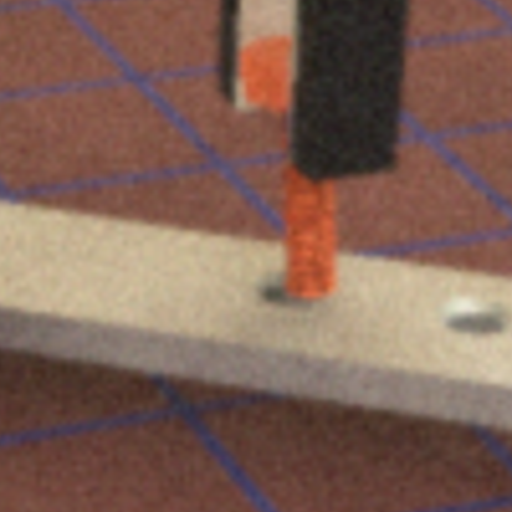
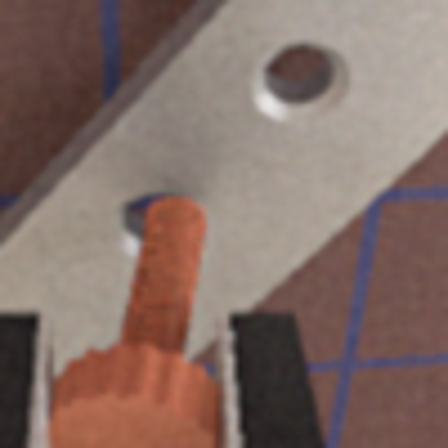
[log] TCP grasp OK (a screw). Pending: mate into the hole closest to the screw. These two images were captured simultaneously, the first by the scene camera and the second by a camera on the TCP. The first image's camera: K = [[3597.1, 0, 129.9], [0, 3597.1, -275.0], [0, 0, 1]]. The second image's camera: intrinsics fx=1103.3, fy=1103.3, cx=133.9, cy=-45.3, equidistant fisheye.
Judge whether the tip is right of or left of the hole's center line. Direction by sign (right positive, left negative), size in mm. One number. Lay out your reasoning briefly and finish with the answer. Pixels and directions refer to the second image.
Tip at (177, 217), hole at (155, 227)
Gap along the axis ≈ 0.7 mm
Pushed straight in, it lands at (177, 213)
Its miss has a component of 22.2 px right
Scale that way ≈ 7.59 px/mm
Offset = 22.2 / 7.59 = 2.9 mm
So: 2.9

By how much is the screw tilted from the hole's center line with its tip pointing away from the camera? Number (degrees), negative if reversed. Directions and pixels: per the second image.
0

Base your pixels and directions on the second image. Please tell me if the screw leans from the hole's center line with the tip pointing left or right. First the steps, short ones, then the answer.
Tip at (177, 217)
30 mm back along its center line: (141, 394)
If it were straight, that would be at (185, 394)
The difference has a component of 43.8 px left
At about 9.08 px/mm, that's 43.8 / 9.08 = 4.8 mm
Its back end leans asin(4.8 / 30) = 9° that way, so its tip points right
So: right
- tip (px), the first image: (311, 289)
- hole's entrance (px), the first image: (289, 287)
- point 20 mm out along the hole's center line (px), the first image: (295, 168)
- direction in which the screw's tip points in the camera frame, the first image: [0.04, 0.99, 0.16]
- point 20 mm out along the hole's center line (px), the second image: (158, 338)
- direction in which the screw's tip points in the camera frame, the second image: [0.16, -0.47, 0.87]
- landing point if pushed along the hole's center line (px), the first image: (311, 293)

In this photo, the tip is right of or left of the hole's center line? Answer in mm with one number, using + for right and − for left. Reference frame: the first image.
3.3
